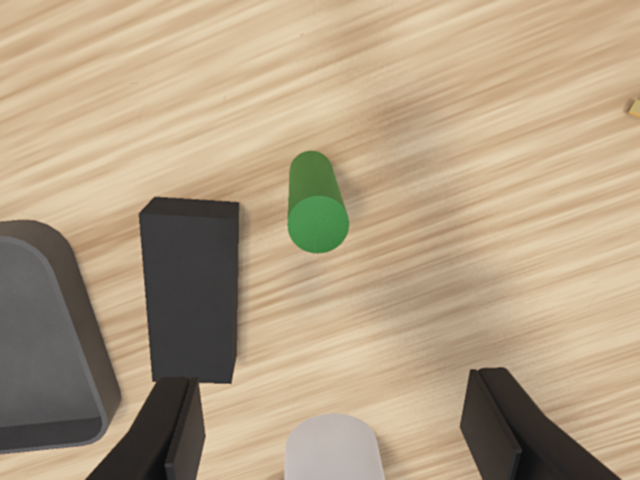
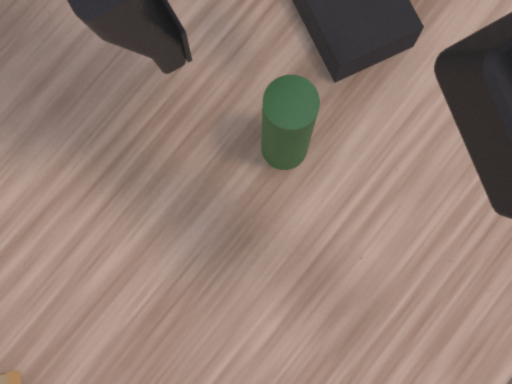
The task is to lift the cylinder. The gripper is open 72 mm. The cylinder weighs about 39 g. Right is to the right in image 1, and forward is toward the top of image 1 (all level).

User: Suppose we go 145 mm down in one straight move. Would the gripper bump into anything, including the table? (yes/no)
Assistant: yes
